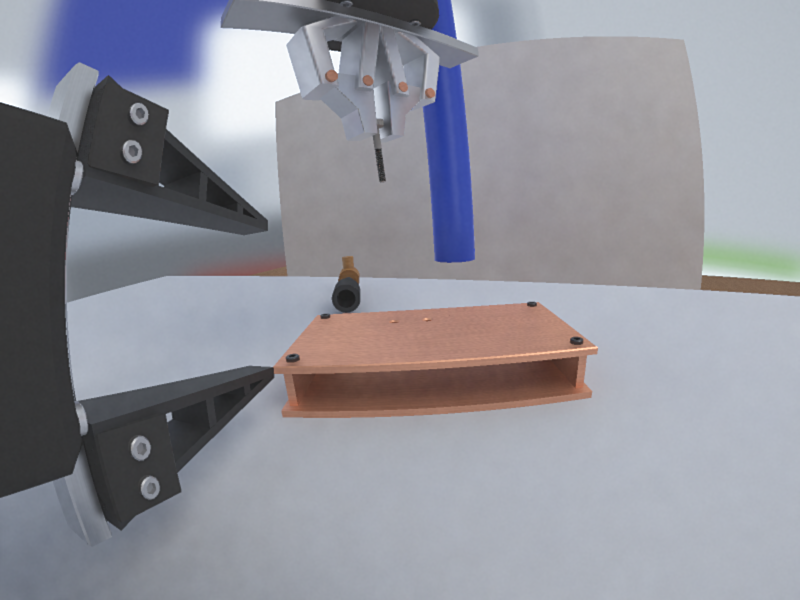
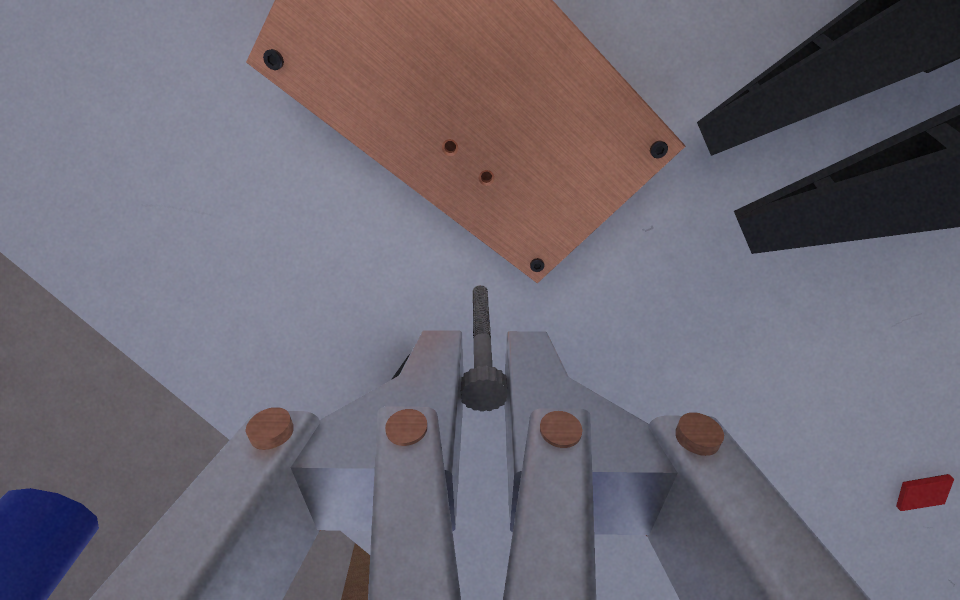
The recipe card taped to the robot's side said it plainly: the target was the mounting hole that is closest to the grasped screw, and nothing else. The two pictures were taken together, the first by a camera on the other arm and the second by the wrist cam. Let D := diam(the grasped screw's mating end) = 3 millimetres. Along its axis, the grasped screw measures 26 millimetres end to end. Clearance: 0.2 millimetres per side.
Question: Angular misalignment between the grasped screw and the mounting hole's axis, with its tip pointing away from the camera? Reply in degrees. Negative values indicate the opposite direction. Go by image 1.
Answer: -1
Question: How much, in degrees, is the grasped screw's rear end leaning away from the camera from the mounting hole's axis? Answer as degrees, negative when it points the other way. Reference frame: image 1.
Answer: 1
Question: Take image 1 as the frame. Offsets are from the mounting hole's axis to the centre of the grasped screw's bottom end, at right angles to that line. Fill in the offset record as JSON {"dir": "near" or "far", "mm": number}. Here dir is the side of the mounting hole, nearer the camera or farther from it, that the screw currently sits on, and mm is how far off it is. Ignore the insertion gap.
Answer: {"dir": "far", "mm": 3.0}
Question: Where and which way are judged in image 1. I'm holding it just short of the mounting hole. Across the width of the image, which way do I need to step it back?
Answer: To the right.
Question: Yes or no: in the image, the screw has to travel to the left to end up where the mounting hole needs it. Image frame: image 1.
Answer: No
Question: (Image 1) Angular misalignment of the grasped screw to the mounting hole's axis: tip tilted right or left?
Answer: right
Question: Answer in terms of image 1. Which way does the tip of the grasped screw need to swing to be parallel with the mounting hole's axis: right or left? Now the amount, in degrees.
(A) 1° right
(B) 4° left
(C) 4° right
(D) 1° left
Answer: B
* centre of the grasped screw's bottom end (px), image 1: x=382, y=182
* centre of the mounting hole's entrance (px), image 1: x=394, y=321
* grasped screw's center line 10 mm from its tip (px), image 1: x=379, y=157
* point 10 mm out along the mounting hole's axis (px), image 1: x=392, y=297
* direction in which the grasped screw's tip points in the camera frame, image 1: [0.13, 0.97, 0.21]
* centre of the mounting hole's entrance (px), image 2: x=486, y=178
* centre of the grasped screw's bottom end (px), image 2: x=480, y=291
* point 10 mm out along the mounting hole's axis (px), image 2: x=486, y=190
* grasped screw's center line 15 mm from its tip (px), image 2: x=482, y=345
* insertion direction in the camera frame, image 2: [0.01, -0.57, 0.82]
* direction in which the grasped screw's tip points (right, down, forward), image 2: [-0.03, -0.61, 0.79]
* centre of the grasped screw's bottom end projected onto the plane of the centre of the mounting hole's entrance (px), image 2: x=482, y=187
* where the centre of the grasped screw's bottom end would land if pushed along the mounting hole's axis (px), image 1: x=392, y=319
